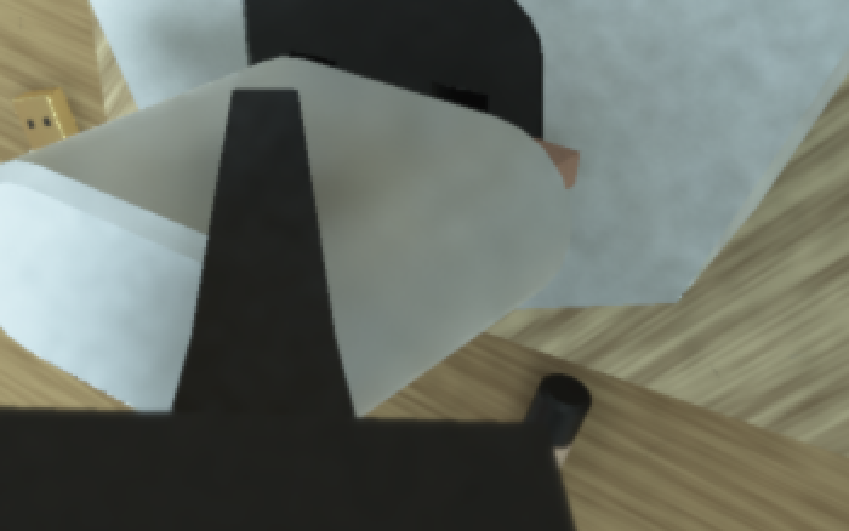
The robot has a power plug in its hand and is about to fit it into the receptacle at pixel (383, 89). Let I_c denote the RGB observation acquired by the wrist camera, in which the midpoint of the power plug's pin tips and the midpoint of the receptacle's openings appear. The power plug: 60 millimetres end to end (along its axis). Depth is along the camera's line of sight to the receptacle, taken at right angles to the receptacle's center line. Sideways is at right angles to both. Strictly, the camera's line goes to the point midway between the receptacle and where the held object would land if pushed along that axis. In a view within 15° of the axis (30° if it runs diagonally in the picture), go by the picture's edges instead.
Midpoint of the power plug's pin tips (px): x=467, y=132
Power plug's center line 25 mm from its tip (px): x=345, y=195
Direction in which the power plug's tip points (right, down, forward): [0.70, -0.28, 0.66]
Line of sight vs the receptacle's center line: 42.1°
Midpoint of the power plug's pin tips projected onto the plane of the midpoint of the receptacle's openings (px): x=496, y=108
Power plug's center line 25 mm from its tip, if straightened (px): x=349, y=232
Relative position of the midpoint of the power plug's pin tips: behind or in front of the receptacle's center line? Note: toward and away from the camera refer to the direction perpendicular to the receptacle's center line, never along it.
In front
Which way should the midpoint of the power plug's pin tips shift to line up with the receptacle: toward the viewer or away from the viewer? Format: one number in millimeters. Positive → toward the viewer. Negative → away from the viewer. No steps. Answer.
-11.9
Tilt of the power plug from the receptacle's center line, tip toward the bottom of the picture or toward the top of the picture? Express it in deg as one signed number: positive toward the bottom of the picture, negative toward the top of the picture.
7.6
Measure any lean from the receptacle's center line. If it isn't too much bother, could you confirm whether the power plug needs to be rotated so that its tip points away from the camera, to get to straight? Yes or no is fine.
No
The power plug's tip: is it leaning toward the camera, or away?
away
